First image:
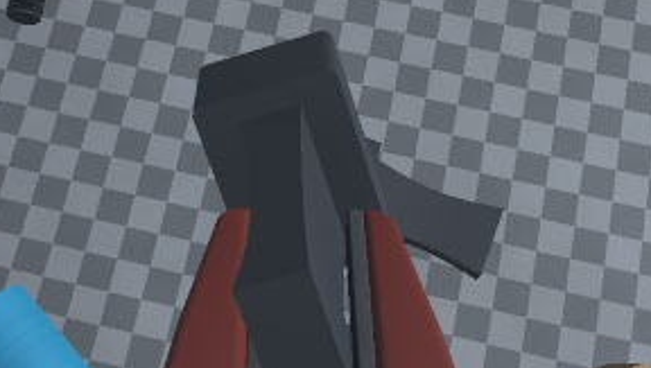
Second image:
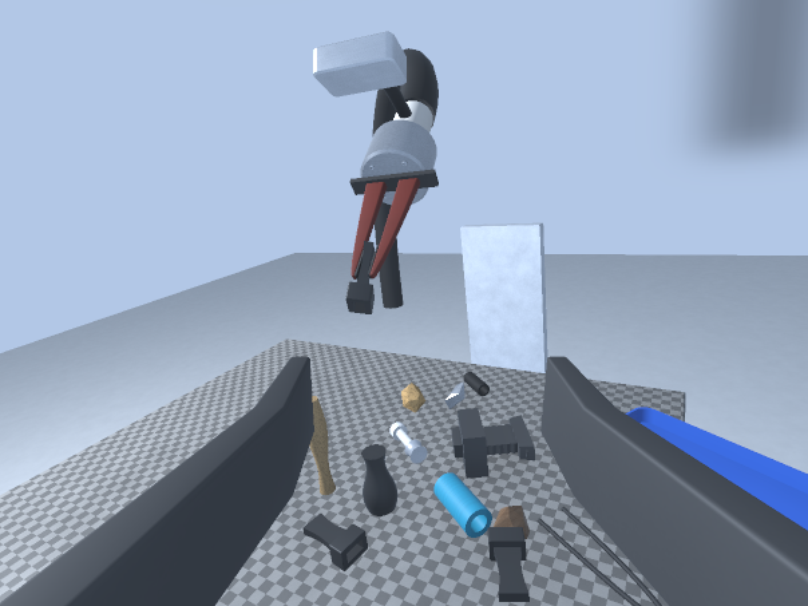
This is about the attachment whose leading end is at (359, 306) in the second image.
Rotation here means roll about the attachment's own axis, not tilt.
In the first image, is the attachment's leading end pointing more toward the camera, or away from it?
away
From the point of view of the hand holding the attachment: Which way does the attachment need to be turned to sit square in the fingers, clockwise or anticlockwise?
clockwise
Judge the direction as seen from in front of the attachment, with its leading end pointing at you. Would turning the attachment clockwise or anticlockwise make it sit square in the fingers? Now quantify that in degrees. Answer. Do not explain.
19.1 degrees anticlockwise
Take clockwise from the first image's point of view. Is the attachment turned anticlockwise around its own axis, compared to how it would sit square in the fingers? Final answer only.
yes
